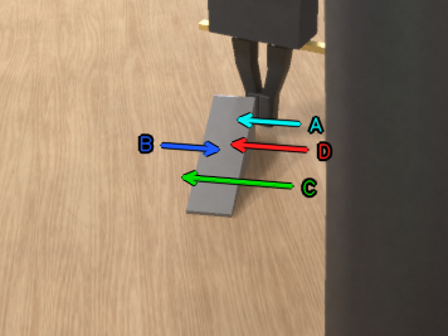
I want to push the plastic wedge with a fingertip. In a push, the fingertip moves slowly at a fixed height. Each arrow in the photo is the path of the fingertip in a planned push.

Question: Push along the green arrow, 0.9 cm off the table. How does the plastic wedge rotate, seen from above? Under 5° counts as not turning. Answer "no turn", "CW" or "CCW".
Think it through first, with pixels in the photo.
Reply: The push goes from [290, 186] to [184, 177].
In the photo, it goes mostly left.
The center of mass is at [226, 149]. Projected to the push's height, it's at [226, 155].
The push's line passes below the center of mass.
Pushing left, below the center of mass, turns it clockwise.
Answer: CW
